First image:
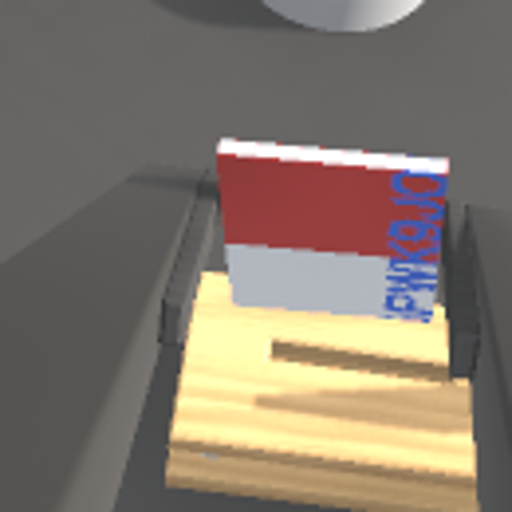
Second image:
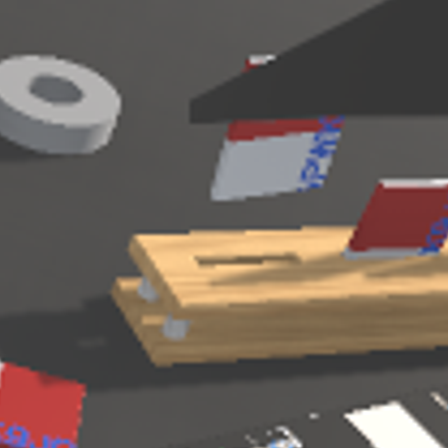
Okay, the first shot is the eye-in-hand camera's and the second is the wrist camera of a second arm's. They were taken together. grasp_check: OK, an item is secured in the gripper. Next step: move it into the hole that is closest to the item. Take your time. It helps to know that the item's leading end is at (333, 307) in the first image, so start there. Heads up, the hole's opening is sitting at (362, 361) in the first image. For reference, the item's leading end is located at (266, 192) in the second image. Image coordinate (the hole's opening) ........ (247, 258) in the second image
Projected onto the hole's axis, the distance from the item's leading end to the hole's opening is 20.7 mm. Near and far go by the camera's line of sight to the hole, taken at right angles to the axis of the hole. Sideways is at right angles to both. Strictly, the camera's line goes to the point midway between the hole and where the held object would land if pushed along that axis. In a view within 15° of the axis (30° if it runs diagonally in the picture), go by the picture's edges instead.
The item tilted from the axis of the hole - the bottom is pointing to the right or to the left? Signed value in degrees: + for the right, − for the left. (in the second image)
6

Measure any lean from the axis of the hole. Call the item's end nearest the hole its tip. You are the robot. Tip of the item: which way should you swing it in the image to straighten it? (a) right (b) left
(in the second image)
b

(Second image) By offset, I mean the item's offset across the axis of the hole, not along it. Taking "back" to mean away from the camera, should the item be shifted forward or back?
back

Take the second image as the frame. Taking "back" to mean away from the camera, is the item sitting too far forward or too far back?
too far forward
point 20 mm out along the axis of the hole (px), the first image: (384, 291)
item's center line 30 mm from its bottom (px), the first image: (333, 167)
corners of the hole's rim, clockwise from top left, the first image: (271, 338), (454, 364), (452, 383), (268, 357)
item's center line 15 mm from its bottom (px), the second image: (284, 130)
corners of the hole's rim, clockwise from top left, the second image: (194, 257), (293, 252), (299, 260), (200, 264)
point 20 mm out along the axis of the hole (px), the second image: (281, 184)
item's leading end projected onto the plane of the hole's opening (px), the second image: (230, 270)
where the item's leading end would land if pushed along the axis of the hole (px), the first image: (314, 379)

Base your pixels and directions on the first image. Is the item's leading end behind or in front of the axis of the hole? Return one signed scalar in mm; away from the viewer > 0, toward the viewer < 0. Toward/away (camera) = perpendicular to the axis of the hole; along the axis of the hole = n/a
-4.5
